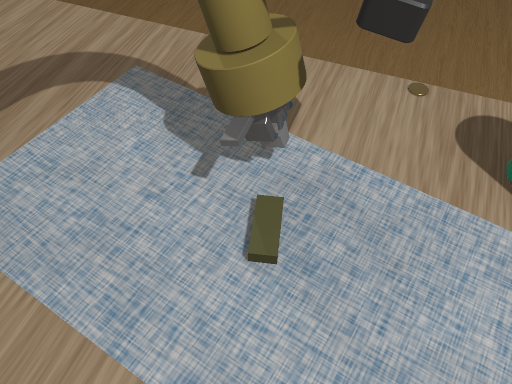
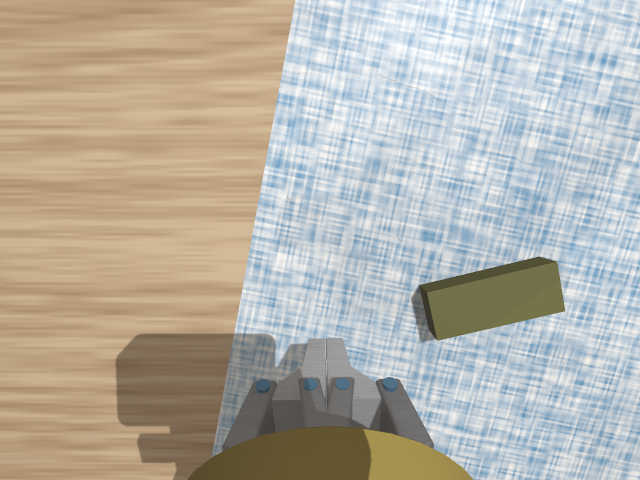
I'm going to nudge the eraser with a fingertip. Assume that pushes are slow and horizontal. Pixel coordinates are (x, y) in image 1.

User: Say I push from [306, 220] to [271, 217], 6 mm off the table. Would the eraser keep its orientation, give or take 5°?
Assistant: No
